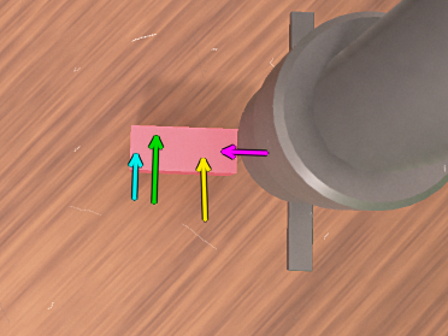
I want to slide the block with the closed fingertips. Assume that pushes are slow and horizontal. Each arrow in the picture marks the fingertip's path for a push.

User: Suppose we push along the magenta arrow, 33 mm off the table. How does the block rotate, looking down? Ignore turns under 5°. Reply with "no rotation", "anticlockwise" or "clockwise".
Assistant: no rotation

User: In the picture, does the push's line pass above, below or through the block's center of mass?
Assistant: Through it

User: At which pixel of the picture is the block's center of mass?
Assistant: (181, 151)

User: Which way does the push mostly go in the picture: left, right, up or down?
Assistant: left

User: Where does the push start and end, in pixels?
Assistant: From (266, 153) to (223, 151)
